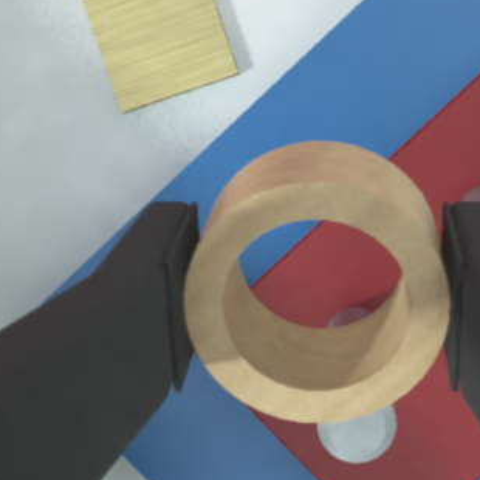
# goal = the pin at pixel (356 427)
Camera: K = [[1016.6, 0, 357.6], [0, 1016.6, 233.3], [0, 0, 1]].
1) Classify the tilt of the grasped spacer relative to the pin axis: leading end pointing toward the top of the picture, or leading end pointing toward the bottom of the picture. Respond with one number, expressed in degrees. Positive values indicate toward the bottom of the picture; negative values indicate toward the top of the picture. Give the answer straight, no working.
-15
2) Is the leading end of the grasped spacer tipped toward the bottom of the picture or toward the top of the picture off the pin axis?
up
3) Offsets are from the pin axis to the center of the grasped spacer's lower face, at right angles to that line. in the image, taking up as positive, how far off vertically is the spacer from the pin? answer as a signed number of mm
+25.2 mm
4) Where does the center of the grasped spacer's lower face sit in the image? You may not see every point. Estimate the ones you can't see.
(321, 253)
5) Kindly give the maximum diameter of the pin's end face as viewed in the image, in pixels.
58 px
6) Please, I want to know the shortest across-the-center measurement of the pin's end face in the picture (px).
56 px
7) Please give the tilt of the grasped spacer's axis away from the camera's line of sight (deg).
22°
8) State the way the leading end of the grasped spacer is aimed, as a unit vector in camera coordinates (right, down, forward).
[0.00, -0.36, 0.93]
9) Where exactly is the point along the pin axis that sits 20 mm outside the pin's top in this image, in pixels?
(358, 476)
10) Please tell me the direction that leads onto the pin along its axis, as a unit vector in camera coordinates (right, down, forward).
[-0.01, -0.10, 0.99]
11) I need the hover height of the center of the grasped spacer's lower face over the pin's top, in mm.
8.8 mm
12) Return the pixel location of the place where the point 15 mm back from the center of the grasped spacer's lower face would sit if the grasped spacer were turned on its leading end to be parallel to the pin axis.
(318, 269)
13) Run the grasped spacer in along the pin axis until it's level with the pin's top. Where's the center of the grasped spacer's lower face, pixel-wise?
(323, 245)
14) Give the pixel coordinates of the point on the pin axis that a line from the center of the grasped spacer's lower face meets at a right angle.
(357, 447)
